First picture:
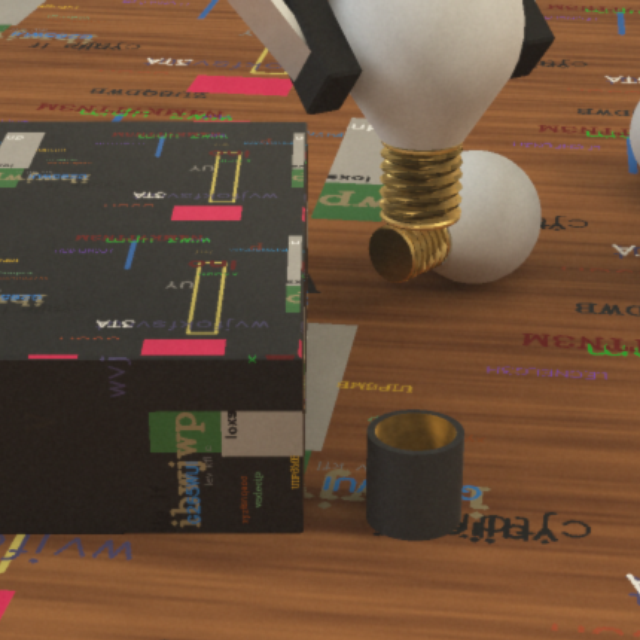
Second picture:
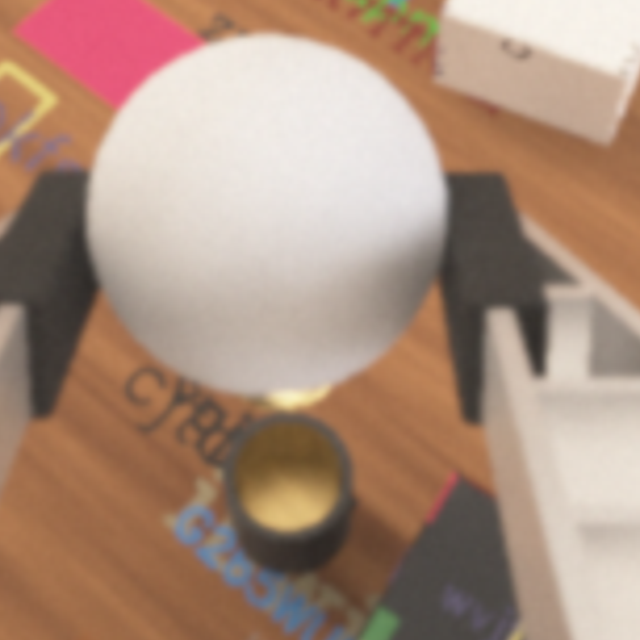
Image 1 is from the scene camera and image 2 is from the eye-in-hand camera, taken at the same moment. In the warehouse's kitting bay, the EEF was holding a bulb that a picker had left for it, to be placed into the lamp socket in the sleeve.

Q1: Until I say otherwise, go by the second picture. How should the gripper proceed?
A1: It's lined up and straight, so guide it straight in.
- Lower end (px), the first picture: (420, 217)
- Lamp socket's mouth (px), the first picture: (415, 431)
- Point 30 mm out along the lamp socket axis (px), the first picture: (419, 276)
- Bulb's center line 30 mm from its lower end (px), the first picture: (424, 40)
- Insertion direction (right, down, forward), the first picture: [-0.01, 0.89, 0.45]
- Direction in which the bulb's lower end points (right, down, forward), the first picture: [0.00, 0.90, 0.44]
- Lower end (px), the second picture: (279, 353)
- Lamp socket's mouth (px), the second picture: (287, 474)
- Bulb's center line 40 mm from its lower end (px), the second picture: (263, 172)
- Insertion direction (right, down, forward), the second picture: [0.04, 0.54, 0.84]
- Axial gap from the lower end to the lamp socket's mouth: 40.7 mm
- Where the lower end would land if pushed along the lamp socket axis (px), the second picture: (289, 474)
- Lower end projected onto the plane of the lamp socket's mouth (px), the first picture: (414, 431)
